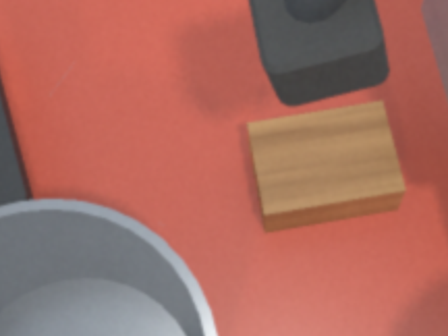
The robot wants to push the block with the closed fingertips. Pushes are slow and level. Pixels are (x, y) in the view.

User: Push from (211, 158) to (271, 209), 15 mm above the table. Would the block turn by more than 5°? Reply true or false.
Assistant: true
